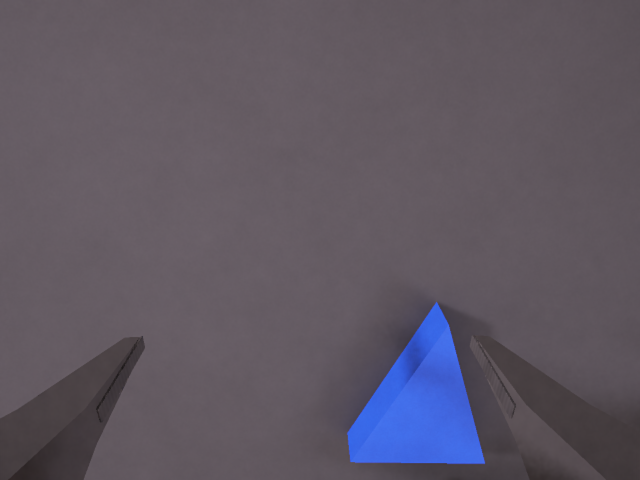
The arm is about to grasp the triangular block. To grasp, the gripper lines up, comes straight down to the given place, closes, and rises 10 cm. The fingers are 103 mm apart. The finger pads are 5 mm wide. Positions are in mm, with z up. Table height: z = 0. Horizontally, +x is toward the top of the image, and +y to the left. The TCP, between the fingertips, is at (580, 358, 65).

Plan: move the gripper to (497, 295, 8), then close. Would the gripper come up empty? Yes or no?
No

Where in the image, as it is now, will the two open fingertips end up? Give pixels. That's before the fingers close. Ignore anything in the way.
(333, 395) and (523, 394)
